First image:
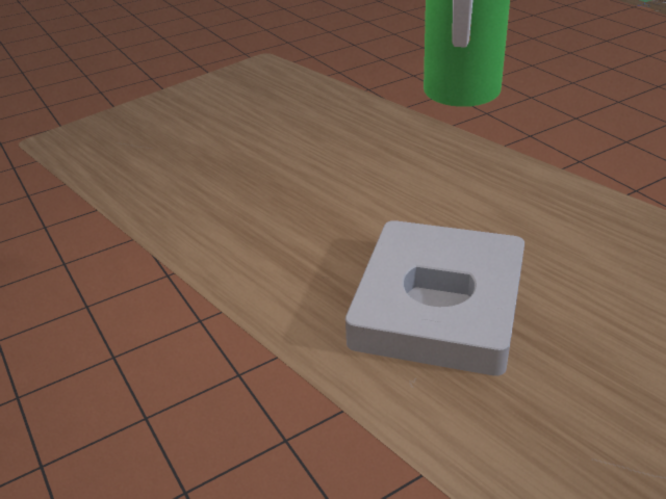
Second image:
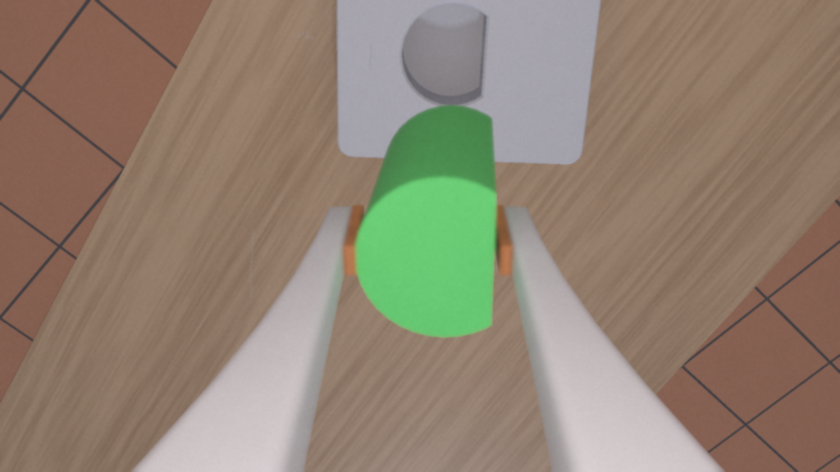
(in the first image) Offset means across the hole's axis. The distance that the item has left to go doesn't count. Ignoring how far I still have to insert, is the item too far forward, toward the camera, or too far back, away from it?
It's too far forward.

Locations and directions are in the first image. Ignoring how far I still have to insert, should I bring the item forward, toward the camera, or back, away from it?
I should bring it back.

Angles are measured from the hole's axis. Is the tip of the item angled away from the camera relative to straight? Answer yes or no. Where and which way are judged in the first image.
yes

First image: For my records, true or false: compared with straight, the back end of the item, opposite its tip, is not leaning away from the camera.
True

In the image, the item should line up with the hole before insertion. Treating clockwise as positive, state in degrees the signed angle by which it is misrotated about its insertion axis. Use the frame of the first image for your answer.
-2°

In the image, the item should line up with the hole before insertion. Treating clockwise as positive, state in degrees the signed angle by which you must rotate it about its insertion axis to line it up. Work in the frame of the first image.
+2°

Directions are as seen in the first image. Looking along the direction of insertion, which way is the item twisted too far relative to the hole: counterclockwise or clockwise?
counterclockwise

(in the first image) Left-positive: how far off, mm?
-4.6 mm
